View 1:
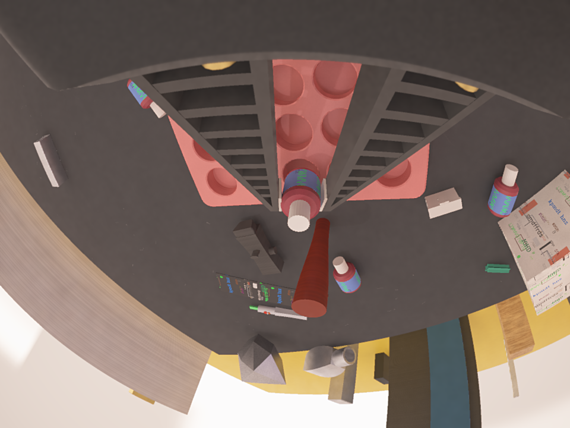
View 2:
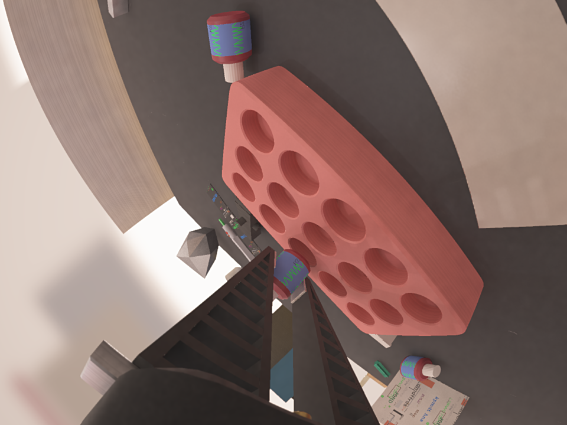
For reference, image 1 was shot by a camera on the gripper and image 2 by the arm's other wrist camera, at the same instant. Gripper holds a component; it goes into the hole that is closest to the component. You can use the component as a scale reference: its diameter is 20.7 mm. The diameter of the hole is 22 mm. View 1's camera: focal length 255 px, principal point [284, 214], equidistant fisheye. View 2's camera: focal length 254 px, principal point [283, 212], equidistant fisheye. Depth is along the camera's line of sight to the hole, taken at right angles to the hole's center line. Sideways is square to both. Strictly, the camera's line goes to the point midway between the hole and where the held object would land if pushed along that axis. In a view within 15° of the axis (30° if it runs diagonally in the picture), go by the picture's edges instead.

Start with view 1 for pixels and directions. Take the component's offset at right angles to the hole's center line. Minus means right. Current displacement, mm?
-2 mm
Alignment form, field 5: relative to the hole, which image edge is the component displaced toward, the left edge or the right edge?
Right edge
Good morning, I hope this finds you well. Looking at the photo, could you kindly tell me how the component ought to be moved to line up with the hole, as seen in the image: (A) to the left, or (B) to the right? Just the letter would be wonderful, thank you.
A
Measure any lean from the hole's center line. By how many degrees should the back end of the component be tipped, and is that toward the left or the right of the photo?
5.7°, toward the left.
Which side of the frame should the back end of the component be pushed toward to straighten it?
Left
